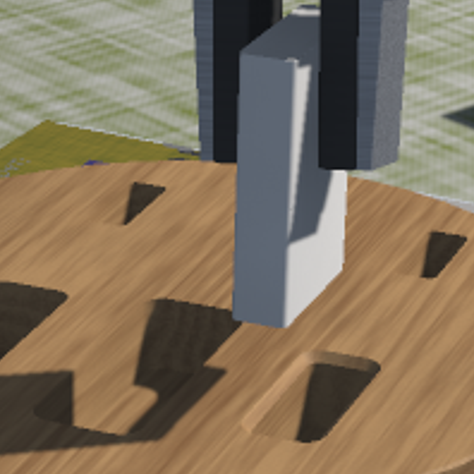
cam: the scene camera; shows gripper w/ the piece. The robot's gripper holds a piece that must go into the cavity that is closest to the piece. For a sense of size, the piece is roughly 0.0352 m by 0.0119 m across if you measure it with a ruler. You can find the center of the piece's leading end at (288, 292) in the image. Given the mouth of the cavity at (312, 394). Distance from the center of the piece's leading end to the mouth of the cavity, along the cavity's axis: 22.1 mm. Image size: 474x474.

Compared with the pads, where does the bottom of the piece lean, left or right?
Left

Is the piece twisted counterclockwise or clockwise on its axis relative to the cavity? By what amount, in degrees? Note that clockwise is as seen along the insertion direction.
0 deg

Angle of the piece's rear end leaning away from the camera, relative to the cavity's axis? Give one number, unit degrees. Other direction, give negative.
1

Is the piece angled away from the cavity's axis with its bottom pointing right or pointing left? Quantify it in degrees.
Left, 1 deg

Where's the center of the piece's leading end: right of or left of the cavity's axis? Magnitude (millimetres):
Left, 5.4 mm

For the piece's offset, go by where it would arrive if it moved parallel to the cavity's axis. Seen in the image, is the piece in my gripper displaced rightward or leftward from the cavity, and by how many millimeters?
Leftward, 5.4 mm

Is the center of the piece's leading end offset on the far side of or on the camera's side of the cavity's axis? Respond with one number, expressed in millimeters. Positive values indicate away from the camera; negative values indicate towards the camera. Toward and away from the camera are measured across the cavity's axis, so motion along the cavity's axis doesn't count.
2.4

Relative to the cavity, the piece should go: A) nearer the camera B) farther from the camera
A

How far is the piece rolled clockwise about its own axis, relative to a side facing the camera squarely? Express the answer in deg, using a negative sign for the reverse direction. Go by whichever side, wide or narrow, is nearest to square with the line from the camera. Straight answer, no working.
20
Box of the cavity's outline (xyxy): [246, 352, 375, 440]
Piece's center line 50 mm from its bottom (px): (297, 58)
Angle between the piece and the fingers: 13 deg
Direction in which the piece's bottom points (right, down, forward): [-0.02, 0.90, 0.44]
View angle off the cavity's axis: 63 deg
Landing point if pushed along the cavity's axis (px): (286, 389)
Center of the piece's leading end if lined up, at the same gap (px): (314, 298)
